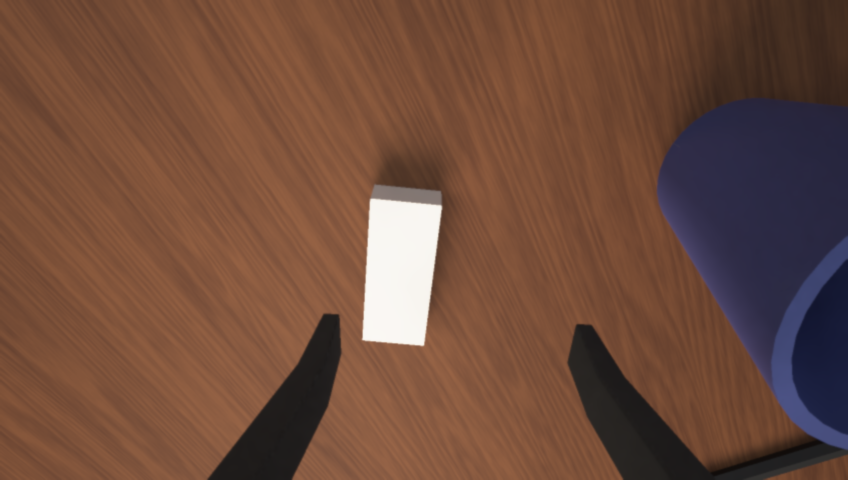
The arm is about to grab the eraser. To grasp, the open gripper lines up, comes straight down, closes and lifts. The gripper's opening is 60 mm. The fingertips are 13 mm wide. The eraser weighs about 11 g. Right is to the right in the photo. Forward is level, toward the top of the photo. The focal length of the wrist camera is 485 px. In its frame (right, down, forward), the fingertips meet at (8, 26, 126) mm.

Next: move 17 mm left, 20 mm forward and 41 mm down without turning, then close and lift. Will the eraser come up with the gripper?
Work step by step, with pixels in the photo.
Open fingertips: (303, 200) and (493, 208)
Their height above the table: 5 mm
Way in: clear.
The fingers overlap it by 7 mm from their tips.
Width at the pads: 21 mm
Once gripped, the pads press on it head-on.
Weight: about 11 g
Center of mass: (400, 268), 23 mm horizontally from the middle of where it's gripped
The pads can hold that.
Answer: Yes.

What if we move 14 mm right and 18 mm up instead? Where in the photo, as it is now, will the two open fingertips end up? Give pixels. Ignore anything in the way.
(389, 386) and (654, 396)

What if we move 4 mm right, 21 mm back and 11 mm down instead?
(363, 368) and (564, 376)
